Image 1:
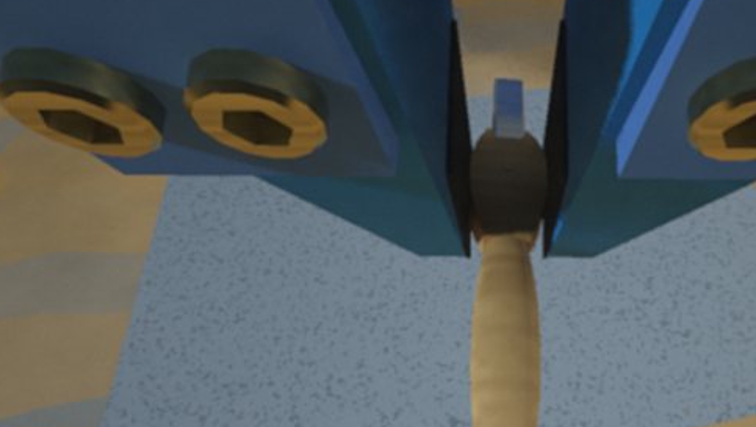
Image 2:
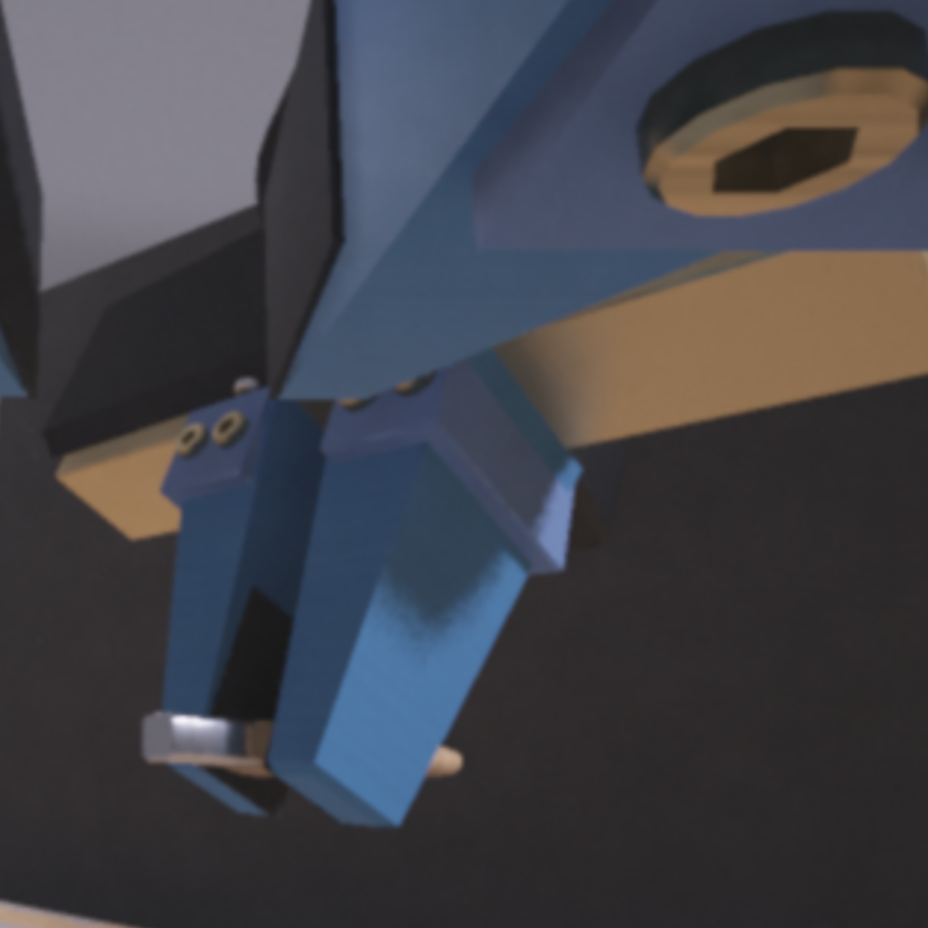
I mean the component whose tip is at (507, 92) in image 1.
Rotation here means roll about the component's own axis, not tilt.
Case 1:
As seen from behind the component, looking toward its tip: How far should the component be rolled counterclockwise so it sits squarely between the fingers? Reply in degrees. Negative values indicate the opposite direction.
5
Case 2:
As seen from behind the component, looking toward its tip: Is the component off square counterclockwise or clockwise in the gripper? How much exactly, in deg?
clockwise, 5 degrees
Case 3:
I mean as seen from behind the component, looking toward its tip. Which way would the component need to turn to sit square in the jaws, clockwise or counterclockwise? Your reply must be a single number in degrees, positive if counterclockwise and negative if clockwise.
5
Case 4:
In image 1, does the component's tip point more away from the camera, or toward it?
away
